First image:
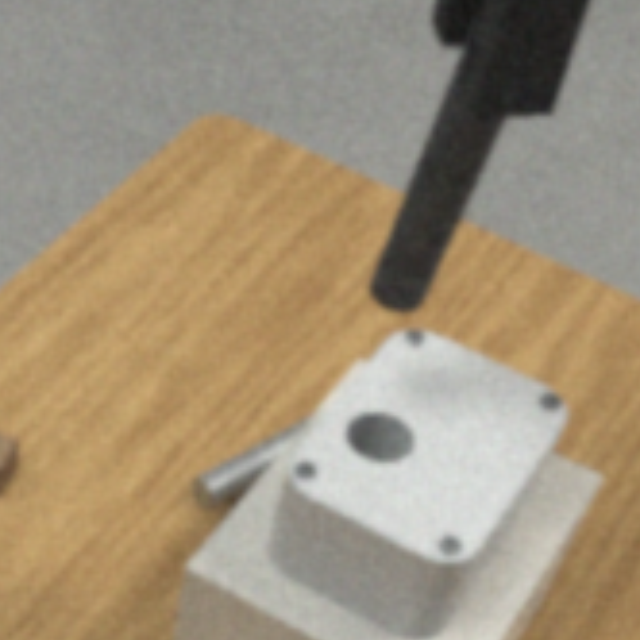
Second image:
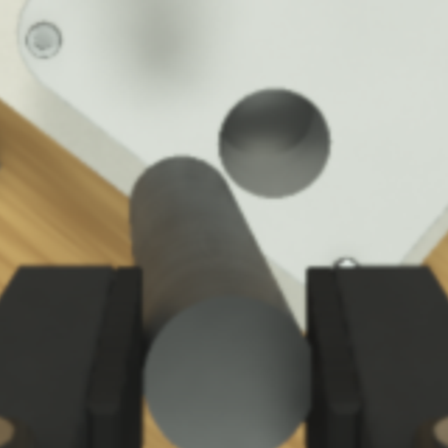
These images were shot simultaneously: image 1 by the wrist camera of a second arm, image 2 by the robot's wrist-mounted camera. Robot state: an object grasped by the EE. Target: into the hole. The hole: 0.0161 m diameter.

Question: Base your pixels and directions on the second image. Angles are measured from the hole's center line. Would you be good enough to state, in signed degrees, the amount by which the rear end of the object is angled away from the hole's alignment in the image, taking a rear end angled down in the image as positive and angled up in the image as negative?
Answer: -4°
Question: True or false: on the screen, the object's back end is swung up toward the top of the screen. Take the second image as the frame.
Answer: True
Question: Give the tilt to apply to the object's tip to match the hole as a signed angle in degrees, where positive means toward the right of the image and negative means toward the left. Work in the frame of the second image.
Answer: +3°
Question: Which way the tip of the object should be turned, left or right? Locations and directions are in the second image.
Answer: It should be turned to the right.
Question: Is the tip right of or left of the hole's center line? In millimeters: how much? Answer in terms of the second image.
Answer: 13.2 mm left
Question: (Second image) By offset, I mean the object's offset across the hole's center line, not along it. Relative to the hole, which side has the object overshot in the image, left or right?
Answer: Left
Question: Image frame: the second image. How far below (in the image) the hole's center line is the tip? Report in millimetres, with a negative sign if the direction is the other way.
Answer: 0.6
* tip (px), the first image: (396, 292)
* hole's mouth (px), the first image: (380, 437)
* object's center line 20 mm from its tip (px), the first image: (426, 222)
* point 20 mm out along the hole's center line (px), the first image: (399, 374)
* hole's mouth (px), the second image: (274, 143)
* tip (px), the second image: (181, 207)
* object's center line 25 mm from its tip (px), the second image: (194, 253)
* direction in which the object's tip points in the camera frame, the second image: [-0.08, -0.10, 0.99]
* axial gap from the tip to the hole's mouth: 32.1 mm
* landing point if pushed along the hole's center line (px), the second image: (181, 148)
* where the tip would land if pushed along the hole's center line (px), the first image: (366, 396)
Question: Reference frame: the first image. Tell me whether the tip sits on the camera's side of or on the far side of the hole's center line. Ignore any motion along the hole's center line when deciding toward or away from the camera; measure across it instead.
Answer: far side
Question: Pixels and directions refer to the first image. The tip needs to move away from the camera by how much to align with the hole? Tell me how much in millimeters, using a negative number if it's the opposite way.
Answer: -11.9
